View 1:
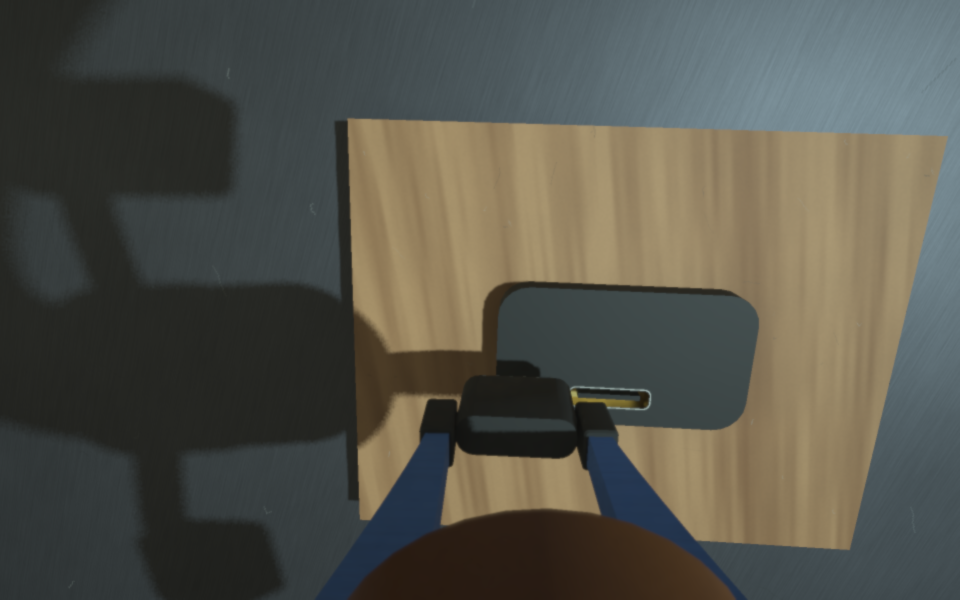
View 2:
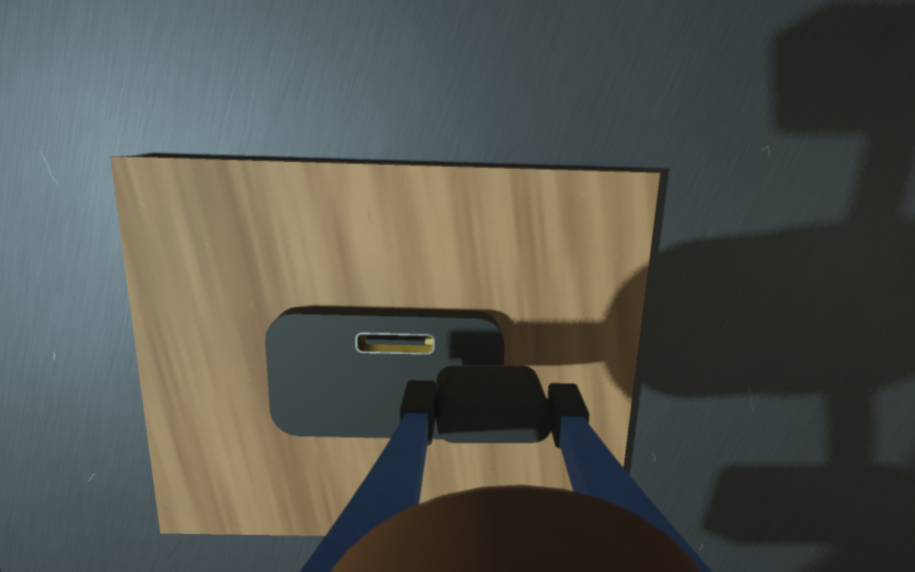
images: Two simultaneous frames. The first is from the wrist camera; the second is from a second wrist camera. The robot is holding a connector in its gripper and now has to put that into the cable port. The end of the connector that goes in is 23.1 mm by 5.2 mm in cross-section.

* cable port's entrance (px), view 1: (609, 398)
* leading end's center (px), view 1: (516, 384)
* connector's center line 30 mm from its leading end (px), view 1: (516, 435)
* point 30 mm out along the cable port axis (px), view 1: (628, 449)
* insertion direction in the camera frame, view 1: [0.06, -0.26, 0.96]
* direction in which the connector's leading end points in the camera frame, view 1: [0.07, -0.26, 0.96]
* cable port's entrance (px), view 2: (395, 343)
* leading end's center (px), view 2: (485, 372)
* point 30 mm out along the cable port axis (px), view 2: (383, 385)
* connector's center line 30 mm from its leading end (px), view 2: (494, 422)
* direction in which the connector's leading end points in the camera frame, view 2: [-0.03, -0.26, 0.96]
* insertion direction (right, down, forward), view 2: [-0.01, -0.26, 0.97]
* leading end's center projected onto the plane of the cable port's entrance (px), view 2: (484, 363)
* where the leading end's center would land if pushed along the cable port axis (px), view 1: (516, 374)
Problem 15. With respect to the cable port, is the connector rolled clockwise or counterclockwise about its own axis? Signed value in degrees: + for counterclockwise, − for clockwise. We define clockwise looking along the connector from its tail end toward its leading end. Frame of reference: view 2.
+1
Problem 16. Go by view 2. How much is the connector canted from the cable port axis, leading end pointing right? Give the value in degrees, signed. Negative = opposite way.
-1
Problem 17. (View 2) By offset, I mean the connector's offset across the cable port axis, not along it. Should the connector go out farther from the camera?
No
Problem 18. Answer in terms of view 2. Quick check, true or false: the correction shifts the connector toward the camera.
True
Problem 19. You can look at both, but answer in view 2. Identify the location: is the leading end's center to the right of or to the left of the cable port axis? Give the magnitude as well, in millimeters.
right, 28 mm
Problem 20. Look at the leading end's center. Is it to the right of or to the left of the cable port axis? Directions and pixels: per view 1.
left
